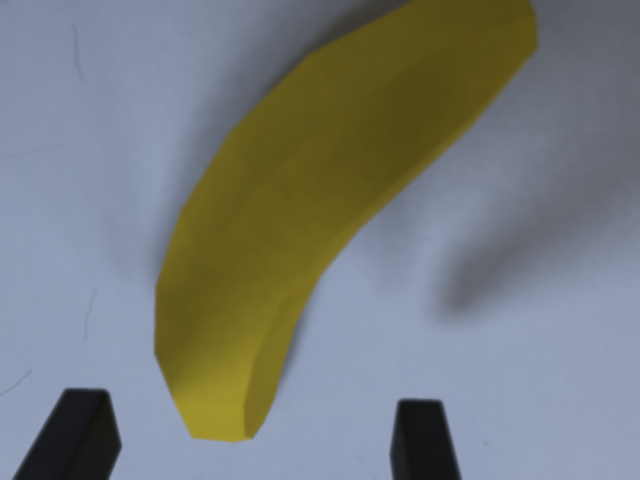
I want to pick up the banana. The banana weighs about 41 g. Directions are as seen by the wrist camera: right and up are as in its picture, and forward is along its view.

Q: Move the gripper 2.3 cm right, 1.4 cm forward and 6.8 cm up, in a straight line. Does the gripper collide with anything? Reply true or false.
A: true
